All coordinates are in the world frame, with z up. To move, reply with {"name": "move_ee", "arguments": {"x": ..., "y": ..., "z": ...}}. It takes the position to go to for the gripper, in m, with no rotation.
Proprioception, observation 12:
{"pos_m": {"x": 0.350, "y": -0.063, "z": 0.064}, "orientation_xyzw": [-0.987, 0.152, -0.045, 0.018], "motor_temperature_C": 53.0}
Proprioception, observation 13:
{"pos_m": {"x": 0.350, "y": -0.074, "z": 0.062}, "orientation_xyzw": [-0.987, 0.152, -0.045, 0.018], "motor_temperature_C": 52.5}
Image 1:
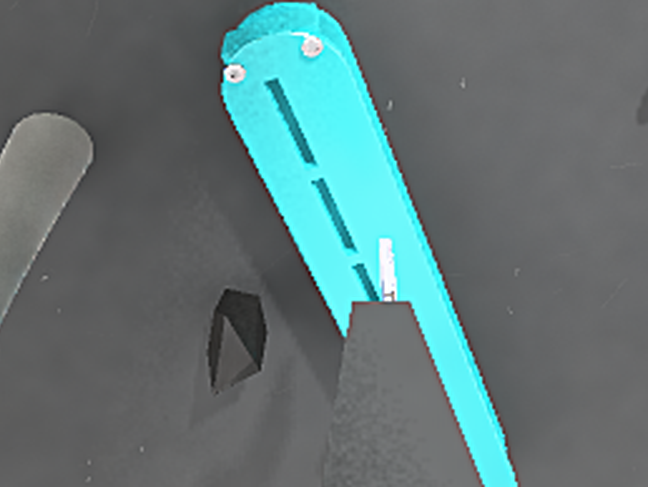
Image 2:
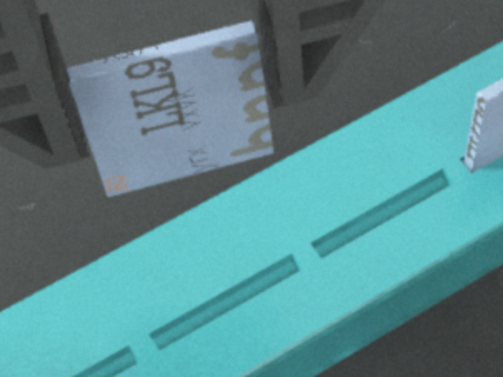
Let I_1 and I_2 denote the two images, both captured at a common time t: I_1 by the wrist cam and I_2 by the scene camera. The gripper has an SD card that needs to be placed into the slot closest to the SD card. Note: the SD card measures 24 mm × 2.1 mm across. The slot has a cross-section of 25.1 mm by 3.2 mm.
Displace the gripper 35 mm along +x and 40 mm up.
{"name": "move_ee", "arguments": {"x": 0.385, "y": -0.074, "z": 0.102}}
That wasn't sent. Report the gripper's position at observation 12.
{"x": 0.350, "y": -0.063, "z": 0.064}
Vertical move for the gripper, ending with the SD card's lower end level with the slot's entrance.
{"name": "move_ee", "arguments": {"x": 0.350, "y": -0.074, "z": 0.038}}
